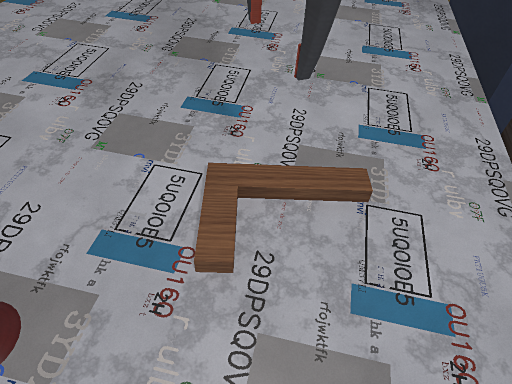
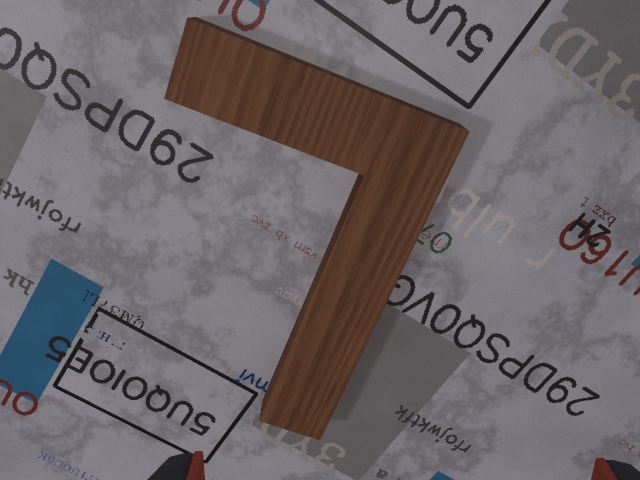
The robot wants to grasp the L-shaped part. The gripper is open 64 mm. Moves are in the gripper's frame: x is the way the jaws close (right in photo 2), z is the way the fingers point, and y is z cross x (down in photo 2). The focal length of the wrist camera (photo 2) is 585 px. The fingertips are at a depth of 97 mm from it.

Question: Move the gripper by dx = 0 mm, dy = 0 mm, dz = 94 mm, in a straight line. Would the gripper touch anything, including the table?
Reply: No

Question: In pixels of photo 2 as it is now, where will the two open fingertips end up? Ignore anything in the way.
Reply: [261, 249] and [464, 252]

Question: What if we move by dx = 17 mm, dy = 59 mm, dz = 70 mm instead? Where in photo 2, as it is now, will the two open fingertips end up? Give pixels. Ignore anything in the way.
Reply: [313, 452] and [517, 455]

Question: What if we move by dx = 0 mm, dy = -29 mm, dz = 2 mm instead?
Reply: [195, 304] and [622, 311]

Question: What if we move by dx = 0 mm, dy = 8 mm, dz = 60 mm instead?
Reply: [250, 326] and [492, 330]

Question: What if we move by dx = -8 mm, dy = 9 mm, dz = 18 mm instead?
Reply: [183, 434] and [505, 440]
